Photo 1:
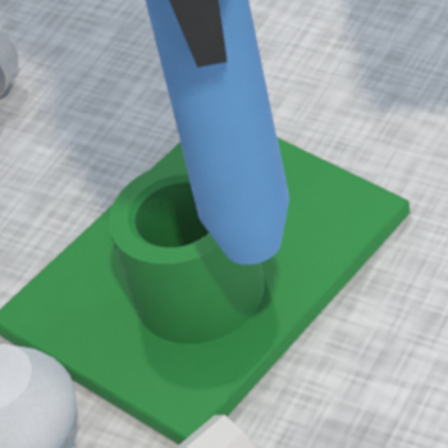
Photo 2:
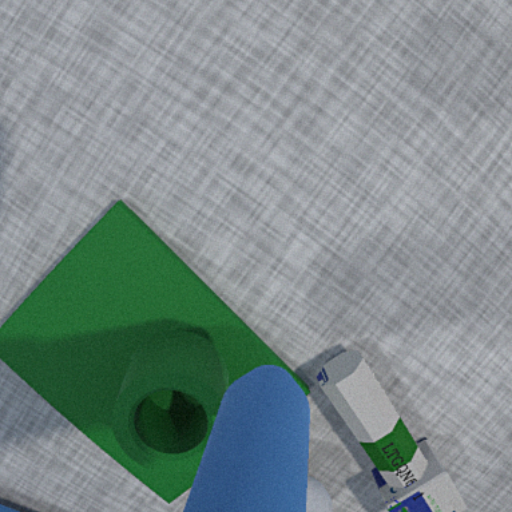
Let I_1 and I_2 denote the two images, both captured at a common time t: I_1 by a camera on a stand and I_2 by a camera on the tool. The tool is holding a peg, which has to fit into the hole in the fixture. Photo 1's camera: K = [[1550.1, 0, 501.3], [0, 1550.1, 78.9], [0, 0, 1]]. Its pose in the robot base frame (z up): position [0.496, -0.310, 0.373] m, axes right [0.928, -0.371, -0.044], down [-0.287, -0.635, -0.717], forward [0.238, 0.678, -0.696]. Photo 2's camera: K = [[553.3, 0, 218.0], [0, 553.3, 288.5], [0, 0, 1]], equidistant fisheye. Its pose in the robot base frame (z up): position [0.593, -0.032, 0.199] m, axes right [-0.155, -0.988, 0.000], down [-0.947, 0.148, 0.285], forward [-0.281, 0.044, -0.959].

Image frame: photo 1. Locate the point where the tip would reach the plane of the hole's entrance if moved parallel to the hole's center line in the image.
[260, 277]
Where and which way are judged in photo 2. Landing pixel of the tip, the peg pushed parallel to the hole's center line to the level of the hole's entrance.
[265, 368]
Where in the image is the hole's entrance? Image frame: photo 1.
[177, 210]
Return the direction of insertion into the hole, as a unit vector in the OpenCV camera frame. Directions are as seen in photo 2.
[0.00, -0.28, 0.96]
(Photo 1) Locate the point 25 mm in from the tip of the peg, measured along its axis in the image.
[236, 172]
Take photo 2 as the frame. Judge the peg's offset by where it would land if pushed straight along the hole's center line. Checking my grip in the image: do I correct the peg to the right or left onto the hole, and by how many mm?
Left, 30.1 mm
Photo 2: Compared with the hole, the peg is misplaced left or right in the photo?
Right
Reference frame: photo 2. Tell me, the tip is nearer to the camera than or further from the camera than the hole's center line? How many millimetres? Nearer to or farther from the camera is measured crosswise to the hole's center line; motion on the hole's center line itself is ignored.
20.6 mm nearer
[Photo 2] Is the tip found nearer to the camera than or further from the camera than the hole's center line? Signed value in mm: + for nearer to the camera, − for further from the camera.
+20.6
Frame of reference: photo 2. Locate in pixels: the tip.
[269, 388]
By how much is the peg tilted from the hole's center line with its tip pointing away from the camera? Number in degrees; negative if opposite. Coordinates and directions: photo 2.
0
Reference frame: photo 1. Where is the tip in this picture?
[253, 245]
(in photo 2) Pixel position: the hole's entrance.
[170, 425]
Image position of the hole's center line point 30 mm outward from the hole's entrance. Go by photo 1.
[156, 137]
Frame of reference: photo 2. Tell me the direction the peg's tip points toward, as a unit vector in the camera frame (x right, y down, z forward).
[0.16, -0.28, 0.95]
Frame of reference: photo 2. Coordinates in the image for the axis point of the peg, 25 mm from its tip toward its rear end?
[261, 433]
